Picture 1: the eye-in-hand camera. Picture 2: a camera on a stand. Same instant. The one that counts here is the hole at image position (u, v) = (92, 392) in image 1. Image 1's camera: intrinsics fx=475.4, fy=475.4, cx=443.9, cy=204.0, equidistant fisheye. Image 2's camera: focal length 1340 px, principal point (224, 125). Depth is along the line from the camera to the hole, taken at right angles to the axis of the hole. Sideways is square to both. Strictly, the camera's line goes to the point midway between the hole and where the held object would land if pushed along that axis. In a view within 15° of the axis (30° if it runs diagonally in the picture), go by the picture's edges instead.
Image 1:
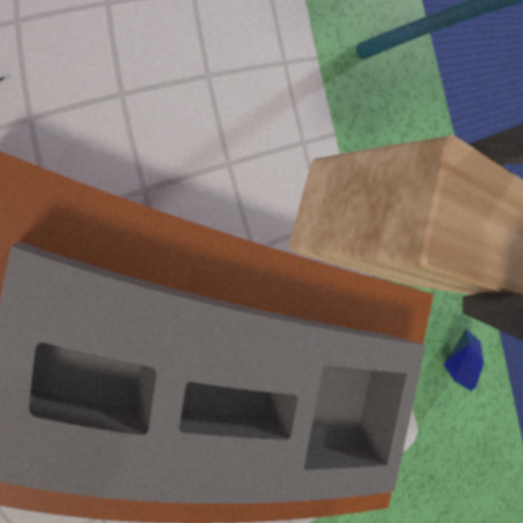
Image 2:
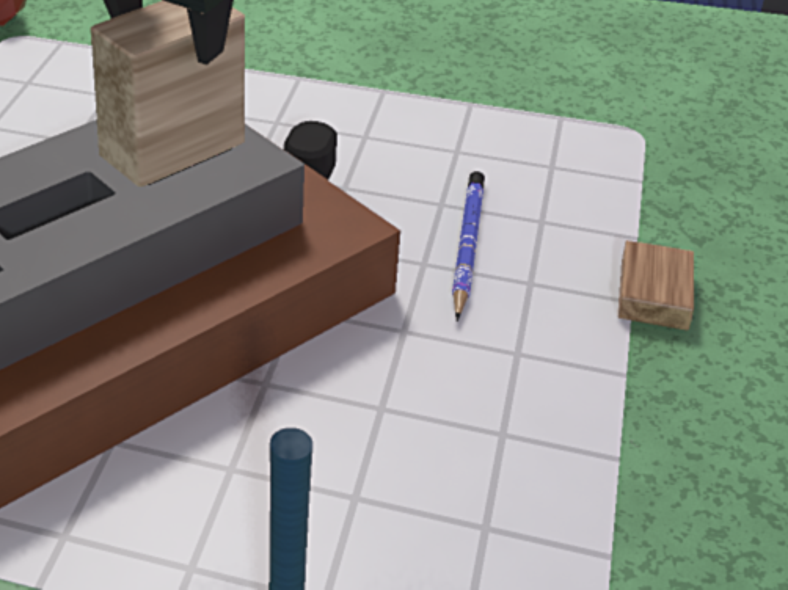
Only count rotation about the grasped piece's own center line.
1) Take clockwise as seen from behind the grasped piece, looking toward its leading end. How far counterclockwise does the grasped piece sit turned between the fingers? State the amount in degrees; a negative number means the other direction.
-17
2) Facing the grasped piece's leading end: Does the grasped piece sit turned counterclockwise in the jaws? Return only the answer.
yes
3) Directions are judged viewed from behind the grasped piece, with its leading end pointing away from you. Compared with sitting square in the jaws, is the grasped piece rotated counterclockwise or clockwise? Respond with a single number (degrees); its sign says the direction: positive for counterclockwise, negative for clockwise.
-17
